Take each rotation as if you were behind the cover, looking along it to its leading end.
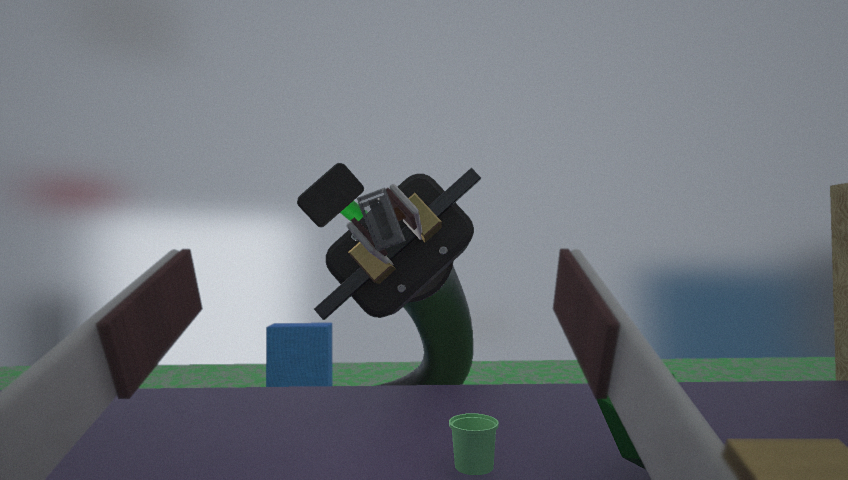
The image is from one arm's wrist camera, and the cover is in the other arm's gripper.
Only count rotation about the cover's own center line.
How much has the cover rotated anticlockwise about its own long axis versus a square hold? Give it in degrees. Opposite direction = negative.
20.8
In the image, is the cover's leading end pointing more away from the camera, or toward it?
toward
